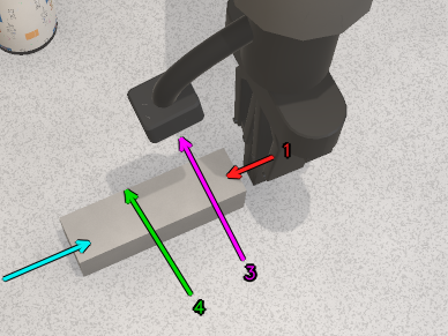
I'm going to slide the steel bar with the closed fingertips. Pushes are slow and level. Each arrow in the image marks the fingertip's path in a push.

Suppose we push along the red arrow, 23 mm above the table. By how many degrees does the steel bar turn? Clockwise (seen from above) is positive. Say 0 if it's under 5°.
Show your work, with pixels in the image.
The push goes from (272, 157) to (229, 175).
In the image, it goes mostly left.
The center of mass is at (153, 212).
The push's line passes through the center of mass.
Pushing left, through the center of mass, slides it with almost no turn.
Answer: 0
